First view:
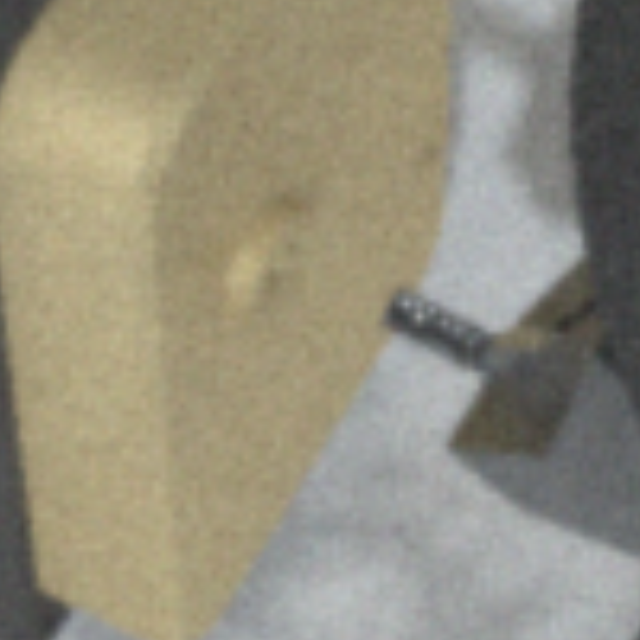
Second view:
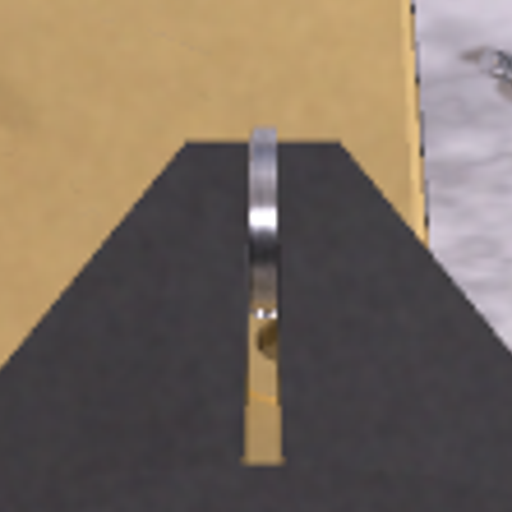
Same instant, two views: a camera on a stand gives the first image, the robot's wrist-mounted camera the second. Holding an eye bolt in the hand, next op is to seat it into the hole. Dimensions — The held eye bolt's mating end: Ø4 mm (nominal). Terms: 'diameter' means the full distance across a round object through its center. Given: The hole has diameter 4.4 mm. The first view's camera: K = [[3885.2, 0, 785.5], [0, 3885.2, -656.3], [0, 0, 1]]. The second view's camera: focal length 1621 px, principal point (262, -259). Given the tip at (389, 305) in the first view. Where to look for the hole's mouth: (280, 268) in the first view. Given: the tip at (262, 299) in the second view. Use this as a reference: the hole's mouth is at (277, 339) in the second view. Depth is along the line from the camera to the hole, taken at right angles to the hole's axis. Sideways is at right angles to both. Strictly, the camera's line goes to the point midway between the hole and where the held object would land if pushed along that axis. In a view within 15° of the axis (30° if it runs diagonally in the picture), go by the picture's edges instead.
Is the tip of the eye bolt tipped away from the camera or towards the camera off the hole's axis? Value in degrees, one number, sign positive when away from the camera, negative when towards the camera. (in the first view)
-4
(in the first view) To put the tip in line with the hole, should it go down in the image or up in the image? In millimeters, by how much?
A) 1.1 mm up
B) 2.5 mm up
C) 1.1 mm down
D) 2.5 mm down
C
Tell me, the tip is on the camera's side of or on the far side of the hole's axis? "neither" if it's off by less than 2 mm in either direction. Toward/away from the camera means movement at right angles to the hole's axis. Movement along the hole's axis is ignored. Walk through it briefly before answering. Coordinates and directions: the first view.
The first view: tip at (389, 305), hole at (280, 268)
The second view: tip at (262, 299), hole at (277, 339)
Let g be the gap along the axis, d the offset away from the first view's camera, and s the offset downward in the first view
s ≈ -1.1 mm
In the first view it looks 9.3 mm out along the axis: 0.96 g + 0.27 d = 9.3
In the second view it looks 3.5 mm out along the axis: 0.32 g + 0.83 d + 0.45 s = 3.5
Solving: g = 9.3 mm, d = 1.2 mm
=> neither
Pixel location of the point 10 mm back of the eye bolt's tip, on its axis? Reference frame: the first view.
(497, 361)
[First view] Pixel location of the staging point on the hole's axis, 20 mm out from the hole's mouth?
(496, 370)
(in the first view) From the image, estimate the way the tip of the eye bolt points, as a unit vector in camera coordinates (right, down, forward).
[-0.89, -0.41, 0.18]
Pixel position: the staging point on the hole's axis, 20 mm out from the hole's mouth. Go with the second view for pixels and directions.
(279, 264)
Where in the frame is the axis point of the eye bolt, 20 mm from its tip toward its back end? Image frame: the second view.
(263, 198)
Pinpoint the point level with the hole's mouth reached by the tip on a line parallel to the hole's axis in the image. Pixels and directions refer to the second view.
(262, 332)
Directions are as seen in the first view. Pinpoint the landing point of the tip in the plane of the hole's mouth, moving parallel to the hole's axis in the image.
(290, 258)
